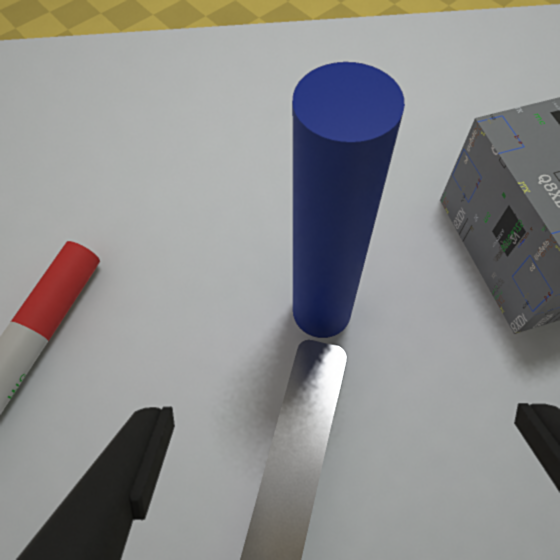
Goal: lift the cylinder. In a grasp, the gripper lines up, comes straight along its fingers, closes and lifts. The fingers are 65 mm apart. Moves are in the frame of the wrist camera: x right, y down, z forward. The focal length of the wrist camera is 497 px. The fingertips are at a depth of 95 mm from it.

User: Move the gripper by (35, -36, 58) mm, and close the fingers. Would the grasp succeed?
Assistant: No
